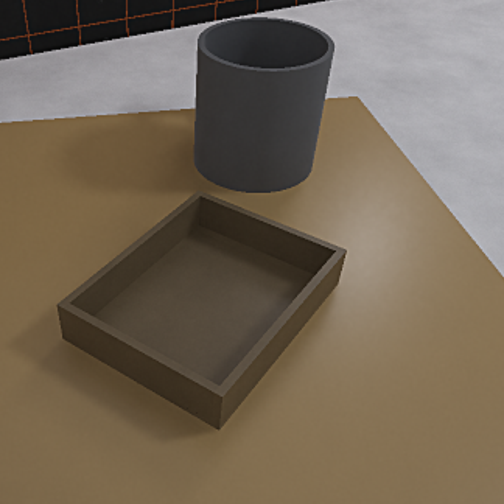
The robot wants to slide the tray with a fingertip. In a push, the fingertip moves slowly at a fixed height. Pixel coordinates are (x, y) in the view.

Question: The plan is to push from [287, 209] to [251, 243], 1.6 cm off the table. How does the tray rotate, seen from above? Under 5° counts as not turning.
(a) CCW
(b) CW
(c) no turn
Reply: c
